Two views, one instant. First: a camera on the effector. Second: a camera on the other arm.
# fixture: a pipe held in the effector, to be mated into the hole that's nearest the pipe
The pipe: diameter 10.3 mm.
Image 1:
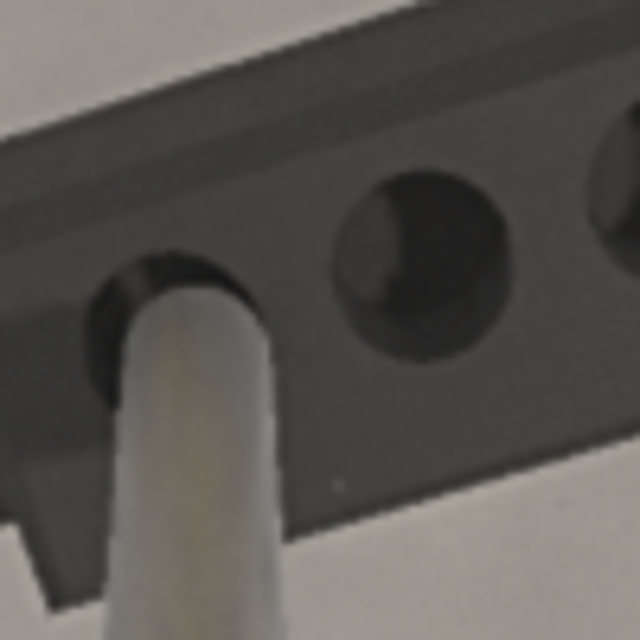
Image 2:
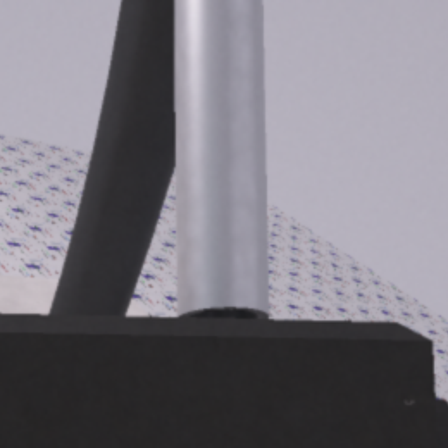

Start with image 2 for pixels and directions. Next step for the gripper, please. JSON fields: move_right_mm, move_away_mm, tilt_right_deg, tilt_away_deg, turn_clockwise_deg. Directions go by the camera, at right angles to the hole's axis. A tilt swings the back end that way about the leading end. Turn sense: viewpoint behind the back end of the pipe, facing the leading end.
{"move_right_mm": 1.6, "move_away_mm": -0.4, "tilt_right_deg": 0, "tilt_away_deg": 0, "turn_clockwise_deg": 0}

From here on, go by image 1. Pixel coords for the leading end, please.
(197, 362)

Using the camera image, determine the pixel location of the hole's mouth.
(173, 347)

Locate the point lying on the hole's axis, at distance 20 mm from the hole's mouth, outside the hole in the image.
(171, 442)

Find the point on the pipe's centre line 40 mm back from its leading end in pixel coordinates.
(195, 584)

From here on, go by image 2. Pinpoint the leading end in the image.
(222, 318)

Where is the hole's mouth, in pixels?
(237, 338)

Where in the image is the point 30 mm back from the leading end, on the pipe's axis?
(219, 67)

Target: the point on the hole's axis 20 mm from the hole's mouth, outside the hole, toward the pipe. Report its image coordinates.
(234, 165)

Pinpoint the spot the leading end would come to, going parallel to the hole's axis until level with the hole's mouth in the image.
(222, 339)

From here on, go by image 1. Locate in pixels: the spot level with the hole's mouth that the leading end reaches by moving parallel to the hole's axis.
(197, 352)
